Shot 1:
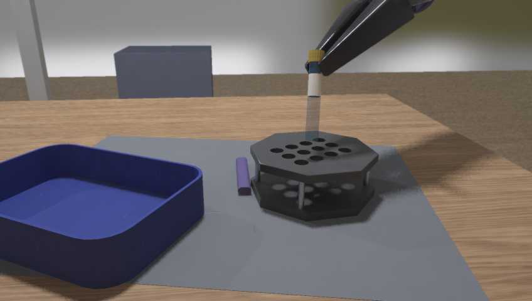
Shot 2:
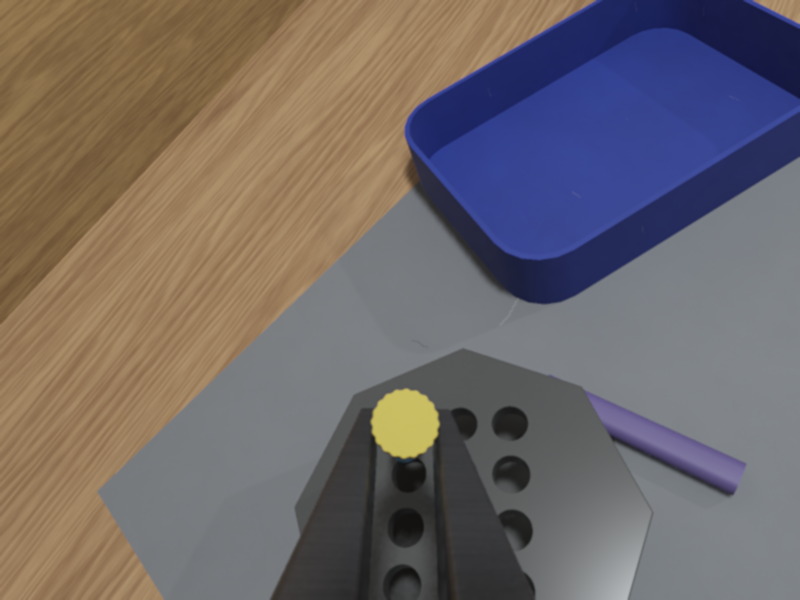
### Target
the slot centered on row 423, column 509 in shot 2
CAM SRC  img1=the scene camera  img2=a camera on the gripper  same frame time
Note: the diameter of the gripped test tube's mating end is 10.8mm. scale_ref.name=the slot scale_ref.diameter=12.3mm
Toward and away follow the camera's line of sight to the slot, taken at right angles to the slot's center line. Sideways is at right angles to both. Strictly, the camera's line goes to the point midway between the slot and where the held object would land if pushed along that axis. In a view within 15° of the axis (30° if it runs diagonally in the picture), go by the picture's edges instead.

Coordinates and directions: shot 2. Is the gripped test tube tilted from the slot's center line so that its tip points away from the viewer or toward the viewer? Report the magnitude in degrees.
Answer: away, 20°
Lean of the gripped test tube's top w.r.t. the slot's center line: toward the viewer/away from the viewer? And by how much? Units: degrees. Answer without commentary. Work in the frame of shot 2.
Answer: toward, 20°
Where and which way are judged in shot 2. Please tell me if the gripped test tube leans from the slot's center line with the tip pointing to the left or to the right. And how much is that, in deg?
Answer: left, 6°
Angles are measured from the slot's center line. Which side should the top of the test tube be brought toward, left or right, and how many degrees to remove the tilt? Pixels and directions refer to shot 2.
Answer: Left, 6°
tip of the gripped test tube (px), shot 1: [311, 140]
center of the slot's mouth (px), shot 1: [276, 150]
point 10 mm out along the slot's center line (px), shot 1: [277, 139]
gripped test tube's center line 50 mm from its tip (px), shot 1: [314, 81]
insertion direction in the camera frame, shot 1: [-0.01, 0.94, 0.34]
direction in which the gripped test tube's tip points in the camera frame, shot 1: [-0.06, 1.00, -0.01]
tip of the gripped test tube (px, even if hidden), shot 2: [404, 445]
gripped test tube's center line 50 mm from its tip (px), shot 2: [405, 432]
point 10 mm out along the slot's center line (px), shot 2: [506, 412]
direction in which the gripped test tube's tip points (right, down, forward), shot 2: [0.01, 0.30, 0.95]
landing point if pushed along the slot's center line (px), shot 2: [416, 460]
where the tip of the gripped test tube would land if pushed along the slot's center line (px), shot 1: [310, 158]
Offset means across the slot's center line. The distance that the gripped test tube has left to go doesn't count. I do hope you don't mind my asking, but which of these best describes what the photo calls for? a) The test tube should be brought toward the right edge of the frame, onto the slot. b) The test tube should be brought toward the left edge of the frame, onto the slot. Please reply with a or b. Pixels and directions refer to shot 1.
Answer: b
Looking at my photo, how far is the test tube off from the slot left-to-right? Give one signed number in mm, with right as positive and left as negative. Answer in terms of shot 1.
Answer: +29.7 mm
